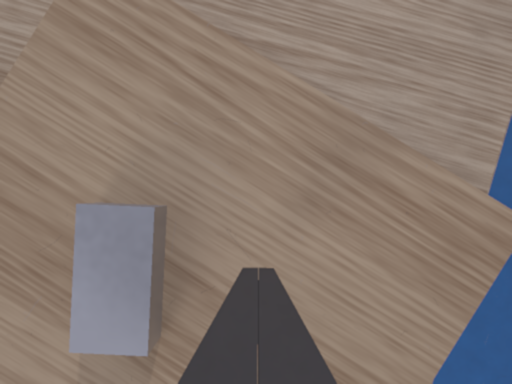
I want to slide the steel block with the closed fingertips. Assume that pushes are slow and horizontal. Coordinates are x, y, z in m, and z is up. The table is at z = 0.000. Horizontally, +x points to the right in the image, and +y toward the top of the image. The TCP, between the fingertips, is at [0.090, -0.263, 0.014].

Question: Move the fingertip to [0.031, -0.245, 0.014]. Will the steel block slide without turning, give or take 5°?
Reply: No

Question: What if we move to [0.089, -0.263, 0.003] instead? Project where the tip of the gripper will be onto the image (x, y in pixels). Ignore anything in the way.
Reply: [255, 268]

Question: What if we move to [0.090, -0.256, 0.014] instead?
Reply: [258, 259]
